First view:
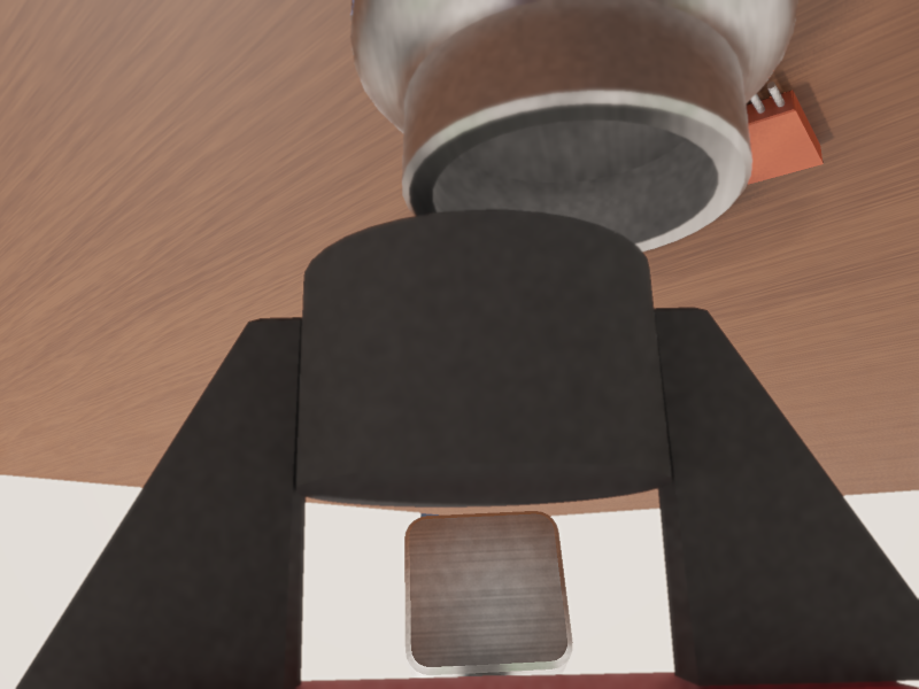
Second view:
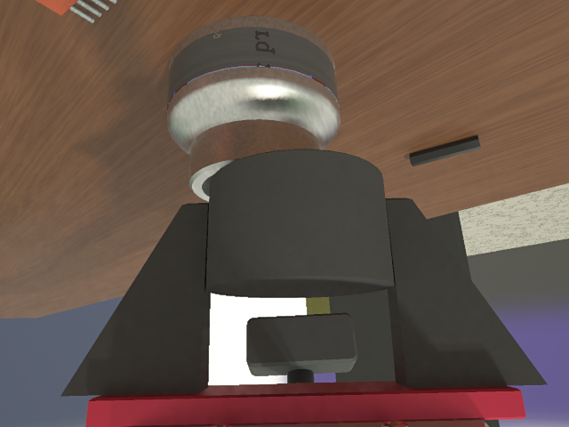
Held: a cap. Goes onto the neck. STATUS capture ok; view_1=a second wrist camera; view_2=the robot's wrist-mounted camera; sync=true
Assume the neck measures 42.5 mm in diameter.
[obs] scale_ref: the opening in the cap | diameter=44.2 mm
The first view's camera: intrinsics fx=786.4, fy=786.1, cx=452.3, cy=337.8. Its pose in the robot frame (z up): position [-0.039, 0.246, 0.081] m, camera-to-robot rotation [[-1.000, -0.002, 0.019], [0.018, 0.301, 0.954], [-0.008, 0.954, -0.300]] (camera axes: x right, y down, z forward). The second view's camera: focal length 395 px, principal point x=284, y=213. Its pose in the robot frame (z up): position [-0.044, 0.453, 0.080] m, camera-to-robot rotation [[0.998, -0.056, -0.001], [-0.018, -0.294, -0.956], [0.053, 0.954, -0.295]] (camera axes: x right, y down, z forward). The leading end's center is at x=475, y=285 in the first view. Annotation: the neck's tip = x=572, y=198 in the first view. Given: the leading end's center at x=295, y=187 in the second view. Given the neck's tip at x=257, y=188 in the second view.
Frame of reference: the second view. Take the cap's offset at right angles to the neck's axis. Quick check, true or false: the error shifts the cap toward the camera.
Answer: True
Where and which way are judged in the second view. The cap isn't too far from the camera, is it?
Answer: No, it isn't.
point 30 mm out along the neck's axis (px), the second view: x=260, y=282
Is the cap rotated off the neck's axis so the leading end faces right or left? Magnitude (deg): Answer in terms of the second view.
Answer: right, 2°
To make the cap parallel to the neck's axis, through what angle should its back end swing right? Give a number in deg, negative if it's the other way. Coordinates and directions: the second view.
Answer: 2
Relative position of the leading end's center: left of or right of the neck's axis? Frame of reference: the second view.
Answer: right
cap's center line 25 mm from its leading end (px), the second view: x=298, y=276
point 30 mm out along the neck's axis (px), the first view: x=582, y=436
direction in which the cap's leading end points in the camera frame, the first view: [-0.02, -0.95, 0.30]
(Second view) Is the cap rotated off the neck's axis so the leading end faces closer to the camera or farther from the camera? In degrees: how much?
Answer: 0°
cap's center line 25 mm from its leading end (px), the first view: x=481, y=463
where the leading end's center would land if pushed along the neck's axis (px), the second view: x=294, y=167
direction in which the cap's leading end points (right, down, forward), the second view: [-0.02, -0.95, 0.30]
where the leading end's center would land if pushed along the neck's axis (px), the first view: x=475, y=246
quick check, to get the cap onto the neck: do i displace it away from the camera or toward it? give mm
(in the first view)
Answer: toward the camera, 13.7 mm
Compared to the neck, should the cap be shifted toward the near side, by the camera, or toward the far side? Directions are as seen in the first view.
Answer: Toward the near side, 13.7 mm.
